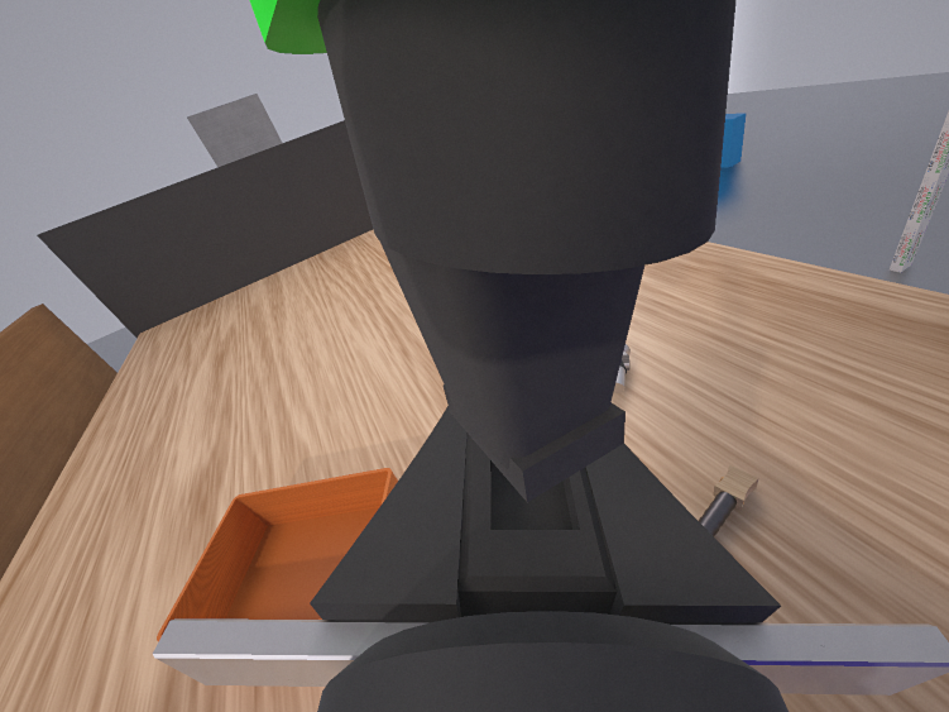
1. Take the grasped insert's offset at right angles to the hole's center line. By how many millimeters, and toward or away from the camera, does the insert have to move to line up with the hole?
11.8 mm away from the camera.

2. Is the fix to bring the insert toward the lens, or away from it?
Away from the lens, 11.8 mm.

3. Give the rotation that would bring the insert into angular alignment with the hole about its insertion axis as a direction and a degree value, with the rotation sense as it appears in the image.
clockwise 31 deg

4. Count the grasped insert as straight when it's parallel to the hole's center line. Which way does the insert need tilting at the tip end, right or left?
Left

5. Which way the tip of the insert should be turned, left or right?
It should be turned to the left.

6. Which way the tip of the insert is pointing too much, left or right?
It points too much to the right.
